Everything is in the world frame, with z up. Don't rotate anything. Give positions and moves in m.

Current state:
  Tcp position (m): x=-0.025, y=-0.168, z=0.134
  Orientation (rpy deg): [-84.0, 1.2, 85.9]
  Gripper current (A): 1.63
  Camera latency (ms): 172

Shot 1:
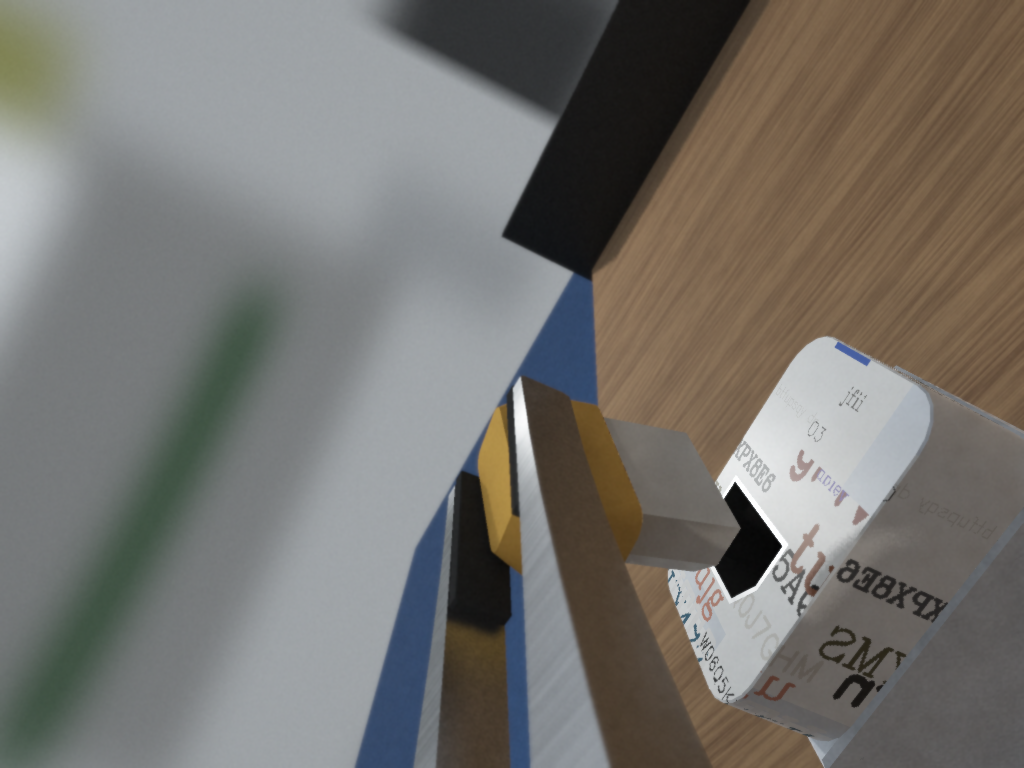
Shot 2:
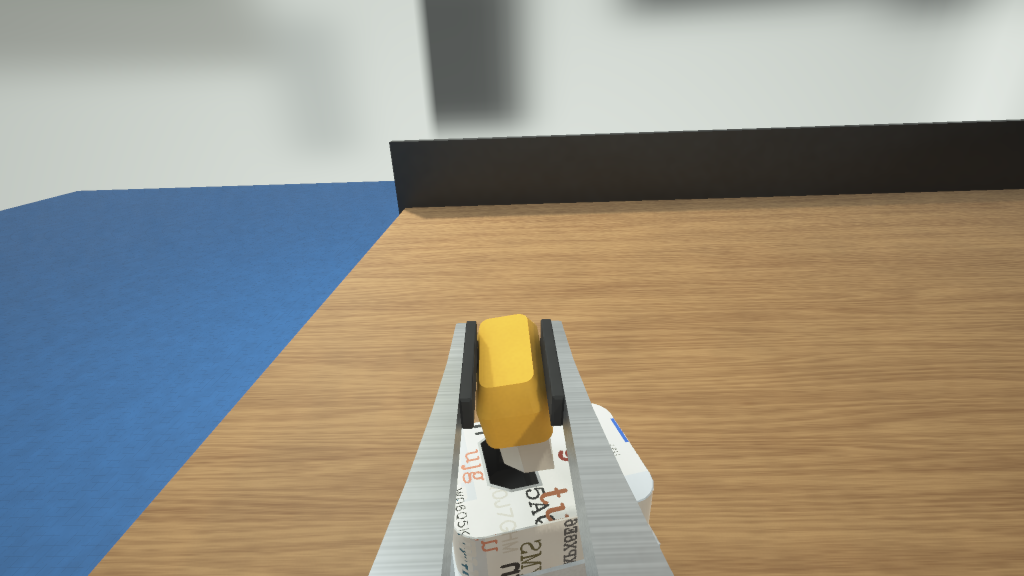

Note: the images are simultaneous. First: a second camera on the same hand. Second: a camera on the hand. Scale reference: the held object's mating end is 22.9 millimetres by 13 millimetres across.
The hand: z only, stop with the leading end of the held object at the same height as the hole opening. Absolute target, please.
x=-0.025, y=-0.168, z=0.121
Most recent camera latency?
172 ms
